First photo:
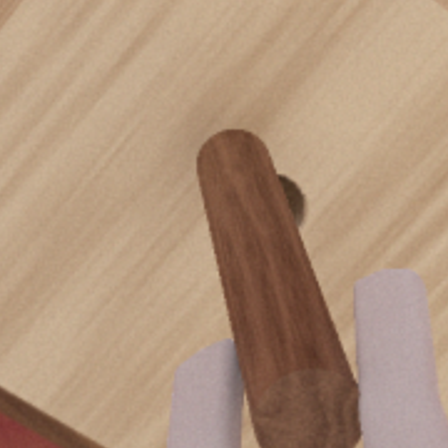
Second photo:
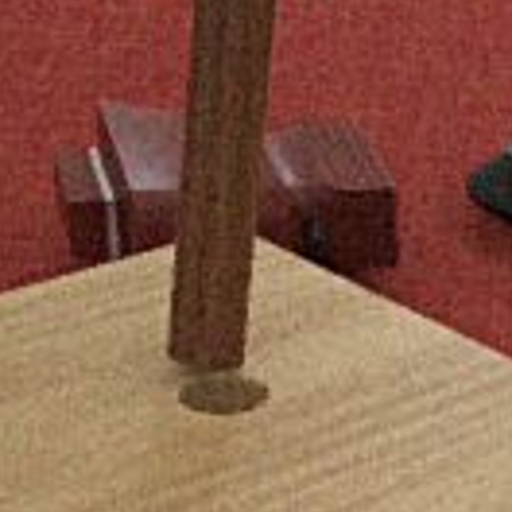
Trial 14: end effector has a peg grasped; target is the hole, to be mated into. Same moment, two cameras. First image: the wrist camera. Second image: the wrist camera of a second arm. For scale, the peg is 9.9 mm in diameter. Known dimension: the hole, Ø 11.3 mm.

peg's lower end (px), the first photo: [233, 164]
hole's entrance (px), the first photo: [263, 210]
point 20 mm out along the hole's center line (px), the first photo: [266, 293]
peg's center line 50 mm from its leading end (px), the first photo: [281, 326]
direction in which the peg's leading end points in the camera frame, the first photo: [-0.12, -0.25, 0.96]
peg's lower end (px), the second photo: [205, 358]
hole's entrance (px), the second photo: [222, 393]
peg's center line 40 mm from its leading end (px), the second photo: [230, 55]
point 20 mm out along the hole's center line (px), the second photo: [212, 250]
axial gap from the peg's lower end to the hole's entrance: 1.1 mm
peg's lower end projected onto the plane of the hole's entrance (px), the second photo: [206, 365]
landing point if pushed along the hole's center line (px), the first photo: [233, 160]
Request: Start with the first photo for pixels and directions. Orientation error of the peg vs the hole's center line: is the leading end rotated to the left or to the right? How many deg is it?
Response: left, 6°
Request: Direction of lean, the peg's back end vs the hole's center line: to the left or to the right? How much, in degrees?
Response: right, 6°
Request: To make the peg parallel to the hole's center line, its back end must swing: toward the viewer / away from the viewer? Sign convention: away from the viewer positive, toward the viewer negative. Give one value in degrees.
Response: 10
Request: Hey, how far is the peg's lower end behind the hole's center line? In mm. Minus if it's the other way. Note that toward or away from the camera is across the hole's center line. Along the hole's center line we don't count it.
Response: -7.6
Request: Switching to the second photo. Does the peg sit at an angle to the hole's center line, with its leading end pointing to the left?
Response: yes
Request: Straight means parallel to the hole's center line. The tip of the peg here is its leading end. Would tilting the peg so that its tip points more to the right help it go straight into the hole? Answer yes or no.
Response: yes
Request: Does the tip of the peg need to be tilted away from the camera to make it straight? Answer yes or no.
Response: yes
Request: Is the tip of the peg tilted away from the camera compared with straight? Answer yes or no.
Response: no
